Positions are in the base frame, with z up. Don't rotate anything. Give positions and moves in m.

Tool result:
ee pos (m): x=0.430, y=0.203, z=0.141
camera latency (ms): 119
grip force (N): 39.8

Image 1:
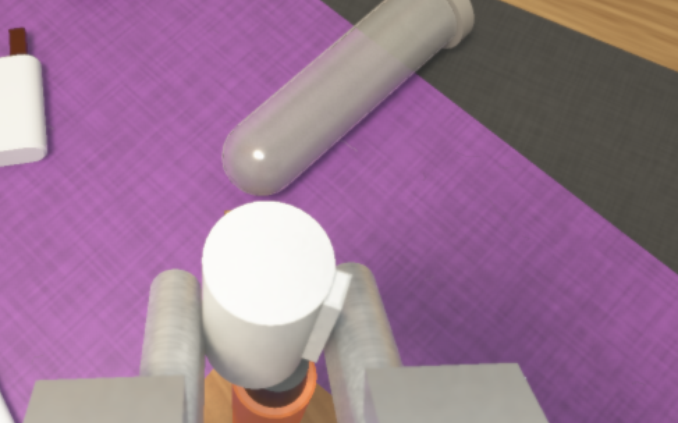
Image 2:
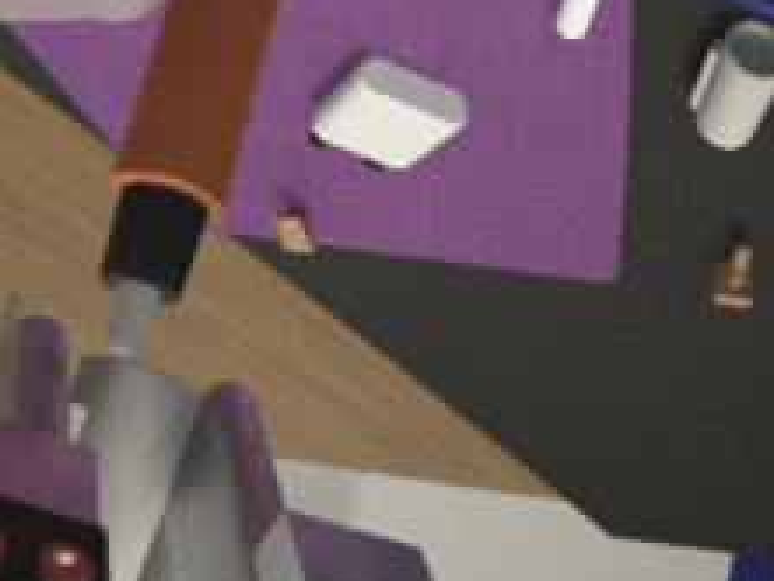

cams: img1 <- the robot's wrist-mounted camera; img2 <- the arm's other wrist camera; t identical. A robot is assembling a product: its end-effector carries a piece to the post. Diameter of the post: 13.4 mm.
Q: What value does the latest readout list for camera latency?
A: 119 ms

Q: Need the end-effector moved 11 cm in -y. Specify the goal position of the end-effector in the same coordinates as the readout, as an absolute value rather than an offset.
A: x=0.430, y=0.093, z=0.141
